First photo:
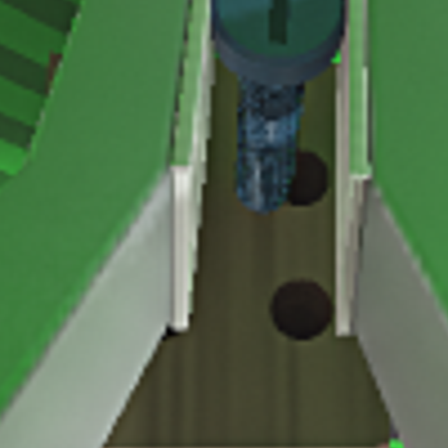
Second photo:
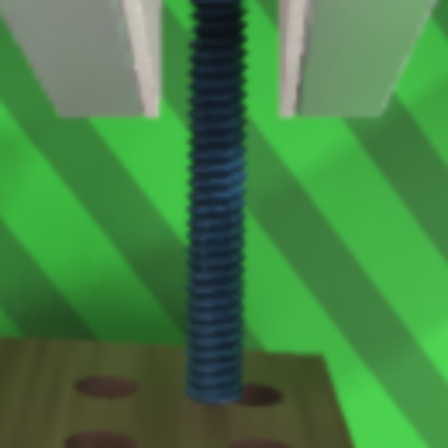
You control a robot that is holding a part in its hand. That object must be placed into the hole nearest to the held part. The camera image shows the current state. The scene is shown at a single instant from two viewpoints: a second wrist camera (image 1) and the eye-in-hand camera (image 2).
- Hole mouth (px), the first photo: (299,177)
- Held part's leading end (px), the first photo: (263,187)
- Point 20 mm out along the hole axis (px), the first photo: (322,103)
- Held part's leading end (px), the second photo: (214,394)
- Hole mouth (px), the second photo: (252,394)
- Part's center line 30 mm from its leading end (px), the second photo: (217,93)
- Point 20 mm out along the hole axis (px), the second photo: (268,199)
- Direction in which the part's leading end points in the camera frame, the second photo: [-0.02, 0.98, 0.21]
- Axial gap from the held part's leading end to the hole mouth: 0 mm
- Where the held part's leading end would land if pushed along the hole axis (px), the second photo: (213,397)
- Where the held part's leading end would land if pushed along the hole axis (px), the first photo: (263,188)
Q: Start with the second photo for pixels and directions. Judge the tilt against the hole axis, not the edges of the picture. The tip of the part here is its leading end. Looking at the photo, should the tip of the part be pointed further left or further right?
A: It should be pointed further left.
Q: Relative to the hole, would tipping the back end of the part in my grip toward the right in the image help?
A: Yes
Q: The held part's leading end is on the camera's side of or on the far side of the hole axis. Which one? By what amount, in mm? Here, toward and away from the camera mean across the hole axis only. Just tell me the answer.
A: Camera's side, 2 mm
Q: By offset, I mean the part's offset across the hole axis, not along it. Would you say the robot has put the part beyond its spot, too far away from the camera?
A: No
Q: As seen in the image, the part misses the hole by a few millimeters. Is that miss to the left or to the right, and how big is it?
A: To the left, 4 mm
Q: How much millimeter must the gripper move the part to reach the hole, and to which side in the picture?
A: 4 mm to the right
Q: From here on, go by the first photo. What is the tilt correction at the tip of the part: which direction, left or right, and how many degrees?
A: Left, 3°
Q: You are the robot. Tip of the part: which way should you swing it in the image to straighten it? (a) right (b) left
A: b
